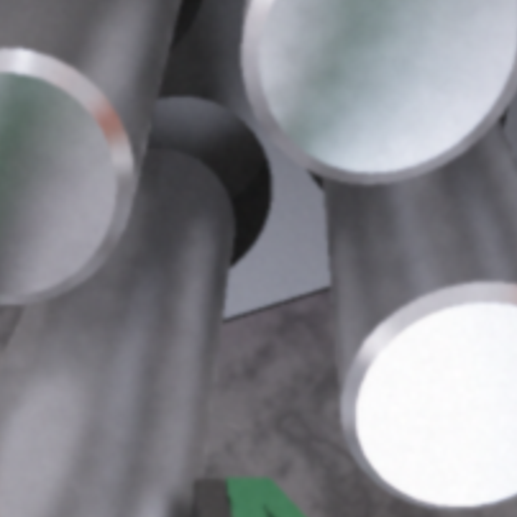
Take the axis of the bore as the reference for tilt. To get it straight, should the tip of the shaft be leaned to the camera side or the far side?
Lean it 4° to the camera side.
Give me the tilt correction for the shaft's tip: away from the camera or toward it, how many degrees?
Toward the camera, 4°
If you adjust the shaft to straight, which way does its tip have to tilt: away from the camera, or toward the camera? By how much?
Toward the camera, 4 degrees
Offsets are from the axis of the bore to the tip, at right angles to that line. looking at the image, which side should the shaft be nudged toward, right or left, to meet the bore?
right
